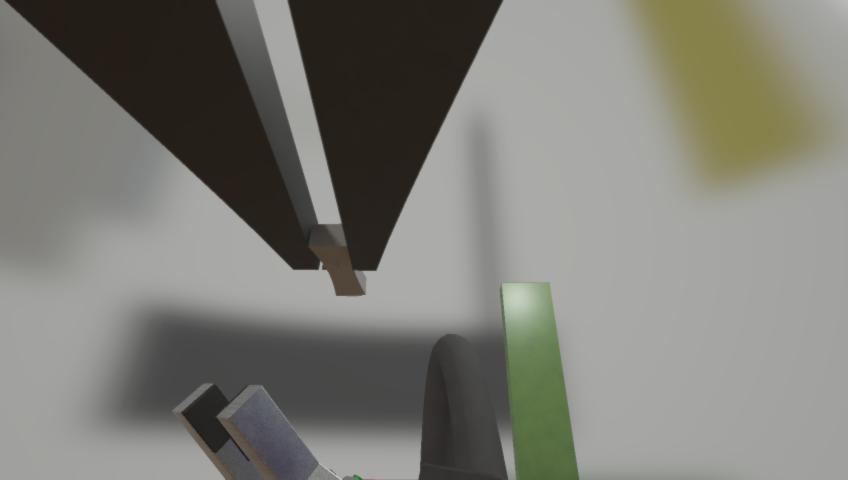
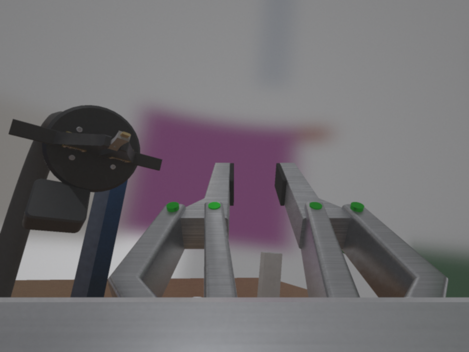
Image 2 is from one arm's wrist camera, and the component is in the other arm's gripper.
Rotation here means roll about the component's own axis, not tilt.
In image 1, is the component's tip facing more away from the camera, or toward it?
away
